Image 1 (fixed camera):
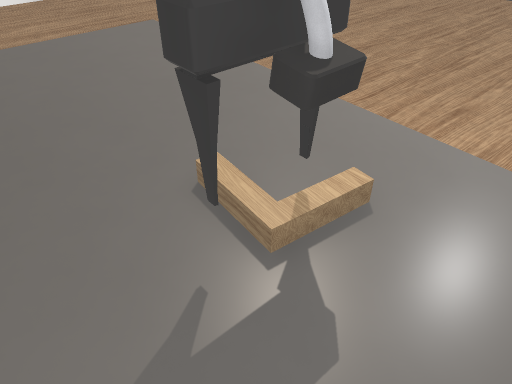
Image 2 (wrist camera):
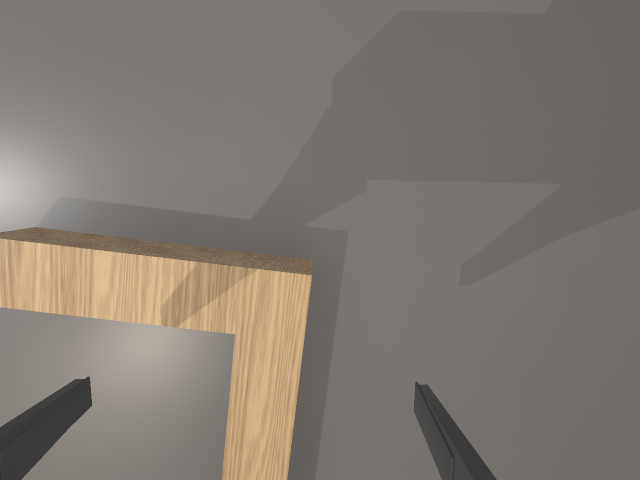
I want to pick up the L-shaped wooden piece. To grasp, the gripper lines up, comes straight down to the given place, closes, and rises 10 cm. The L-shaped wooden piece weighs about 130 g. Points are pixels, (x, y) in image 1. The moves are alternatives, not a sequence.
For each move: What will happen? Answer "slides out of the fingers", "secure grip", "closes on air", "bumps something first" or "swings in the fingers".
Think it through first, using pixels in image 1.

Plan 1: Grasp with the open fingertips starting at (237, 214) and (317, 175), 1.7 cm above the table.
Way in: clear.
The fingers overlap it by 1.3 cm from their tips.
Width at the pads: 2.8 cm
Once gripped, the pads press on it head-on.
Weight: about 130 g
Center of mass: (277, 199), 2.8 cm horizontally from the middle of where it's gripped
The pads can hold that.
Answer: secure grip

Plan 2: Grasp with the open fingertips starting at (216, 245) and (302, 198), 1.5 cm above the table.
Way in: a finger hits the L-shaped wooden piece at (307, 189).
Answer: bumps something first

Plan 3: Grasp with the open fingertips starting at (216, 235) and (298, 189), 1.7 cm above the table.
Way in: clear.
The fingers overlap it by 1.3 cm from their tips.
Width at the pads: 2.9 cm
Once gripped, the pads press on it about 5° from head-on.
Weight: about 130 g
Center of mass: (277, 199), 2.9 cm horizontally from the middle of where it's gripped
The pads can hold that.
Answer: secure grip

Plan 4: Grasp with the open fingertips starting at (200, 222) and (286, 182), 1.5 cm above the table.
Way in: clear.
The fingers overlap it by 1.5 cm from their tips.
Width at the pads: 2.8 cm
Once gripped, the pads press on it head-on.
Weight: about 130 g
Center of mass: (277, 199), 3.3 cm horizontally from the middle of where it's gripped
The pads can hold that.
Answer: secure grip

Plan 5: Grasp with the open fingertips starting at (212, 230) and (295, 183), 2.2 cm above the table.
Way in: clear.
The fingers overlap it by 0.8 cm from their tips.
Width at the pads: 2.9 cm
Once gripped, the pads press on it about 5° from head-on.
Weight: about 130 g
Center of mass: (277, 199), 2.9 cm horizontally from the middle of where it's gripped
The pads can hold that.
Answer: secure grip

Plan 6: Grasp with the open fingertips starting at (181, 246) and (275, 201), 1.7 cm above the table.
Way in: clear.
The fingers overlap it by 1.3 cm from their tips.
Width at the pads: 2.8 cm
Once gripped, the pads press on it head-on.
Weight: about 130 g
Center of mass: (277, 199), 2.8 cm horizontally from the middle of where it's gripped
The pads can hold that.
Answer: secure grip
